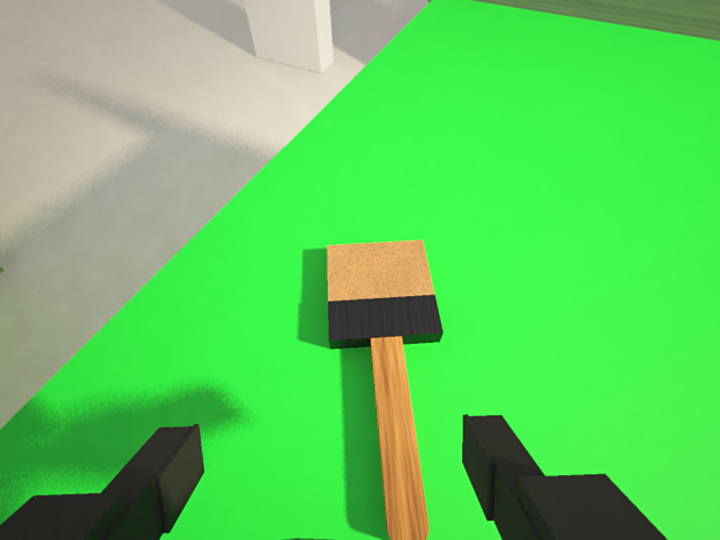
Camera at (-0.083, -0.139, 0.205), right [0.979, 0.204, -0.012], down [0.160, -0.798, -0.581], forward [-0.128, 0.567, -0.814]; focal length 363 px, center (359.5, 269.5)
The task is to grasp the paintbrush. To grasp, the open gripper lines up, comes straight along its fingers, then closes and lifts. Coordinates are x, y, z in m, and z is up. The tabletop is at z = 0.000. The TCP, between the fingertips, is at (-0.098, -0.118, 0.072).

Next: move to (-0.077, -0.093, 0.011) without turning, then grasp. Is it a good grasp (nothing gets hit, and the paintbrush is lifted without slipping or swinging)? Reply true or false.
true
